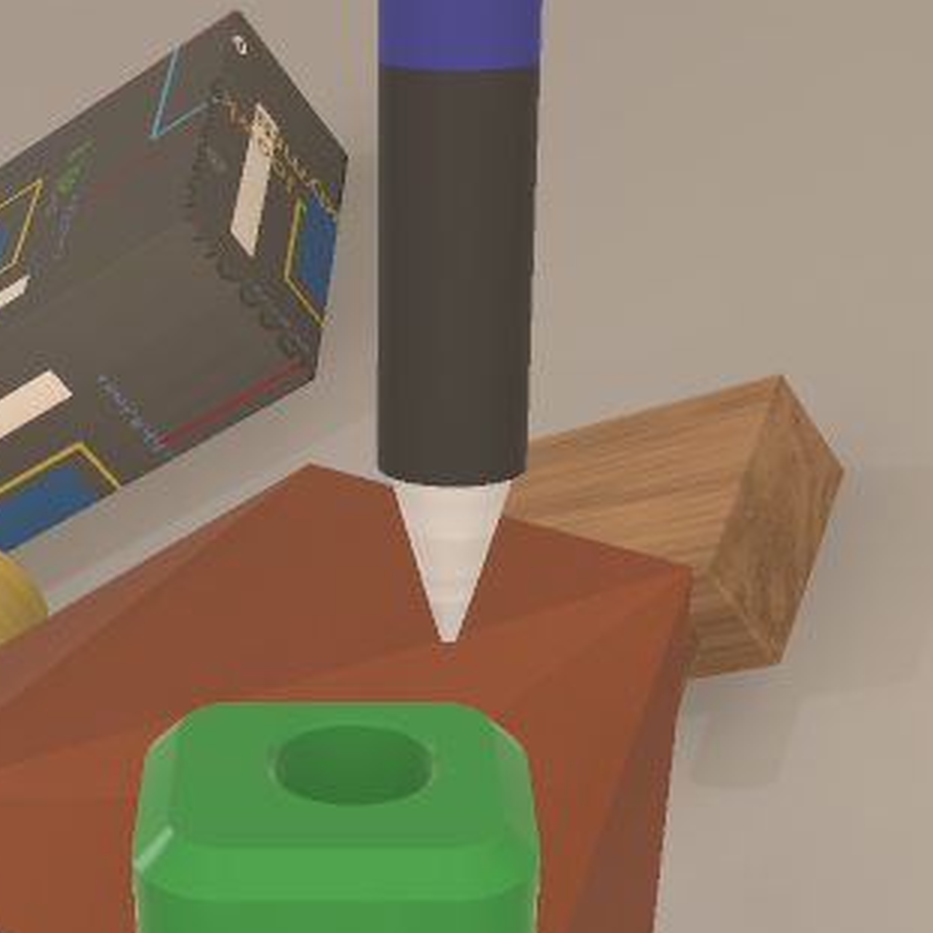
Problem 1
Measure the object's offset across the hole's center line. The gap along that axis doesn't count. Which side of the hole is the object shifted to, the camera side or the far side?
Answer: The camera side, 2.6 mm.

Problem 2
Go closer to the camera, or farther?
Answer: Farther.

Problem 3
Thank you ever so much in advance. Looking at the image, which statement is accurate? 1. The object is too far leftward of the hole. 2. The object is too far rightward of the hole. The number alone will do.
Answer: 2

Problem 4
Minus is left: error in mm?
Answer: 5.2 mm

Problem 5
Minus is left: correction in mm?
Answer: -5.2 mm

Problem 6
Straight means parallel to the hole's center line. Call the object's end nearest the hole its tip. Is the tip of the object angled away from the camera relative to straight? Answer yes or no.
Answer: no

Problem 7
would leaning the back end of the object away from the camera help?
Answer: no
